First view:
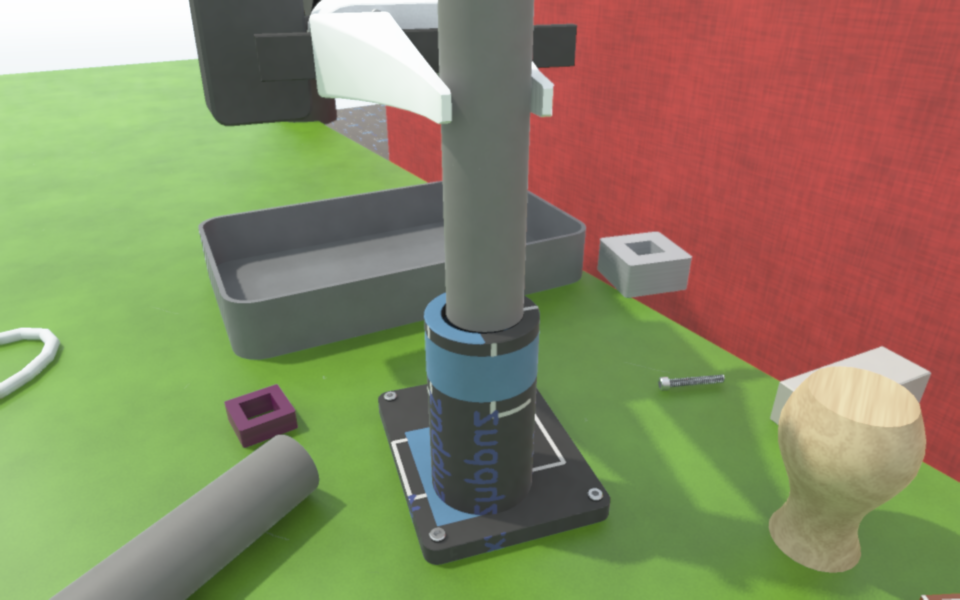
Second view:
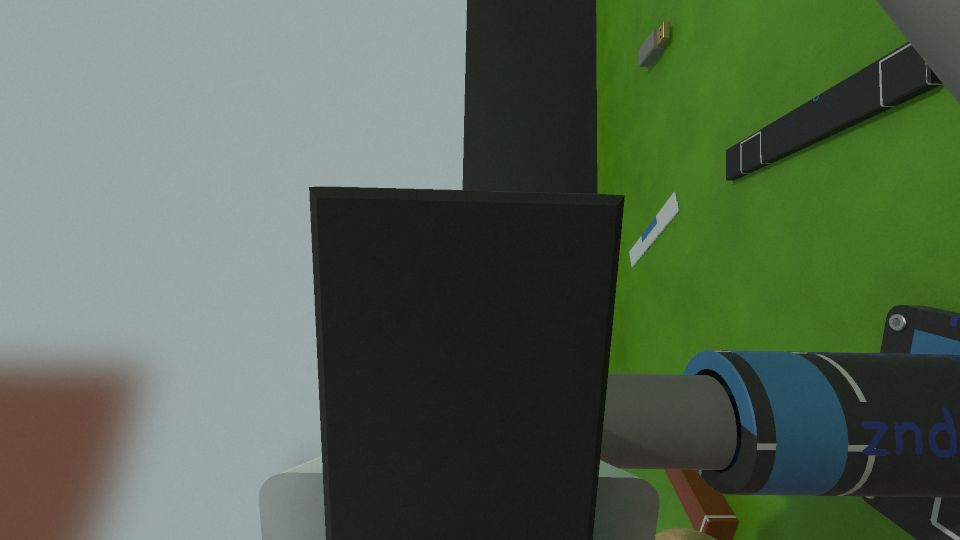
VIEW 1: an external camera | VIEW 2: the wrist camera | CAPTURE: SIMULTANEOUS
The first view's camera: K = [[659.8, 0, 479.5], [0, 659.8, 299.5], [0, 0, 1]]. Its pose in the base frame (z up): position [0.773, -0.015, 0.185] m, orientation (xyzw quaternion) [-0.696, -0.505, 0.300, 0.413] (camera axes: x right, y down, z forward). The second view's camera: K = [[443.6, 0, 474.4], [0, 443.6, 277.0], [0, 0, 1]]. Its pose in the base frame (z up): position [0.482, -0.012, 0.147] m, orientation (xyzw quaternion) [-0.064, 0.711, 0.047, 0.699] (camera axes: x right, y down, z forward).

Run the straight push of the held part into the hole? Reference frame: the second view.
Yes. It's lined up and straight, so guide it straight in.
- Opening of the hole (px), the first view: (482, 312)
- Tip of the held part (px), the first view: (484, 311)
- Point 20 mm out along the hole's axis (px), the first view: (482, 255)
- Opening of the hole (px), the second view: (711, 418)
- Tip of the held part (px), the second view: (709, 421)
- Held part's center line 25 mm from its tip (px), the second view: (619, 419)
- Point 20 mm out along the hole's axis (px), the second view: (639, 417)
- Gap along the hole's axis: 0 mm
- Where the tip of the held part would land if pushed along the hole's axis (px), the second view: (709, 421)
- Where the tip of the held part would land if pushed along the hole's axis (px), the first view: (484, 312)
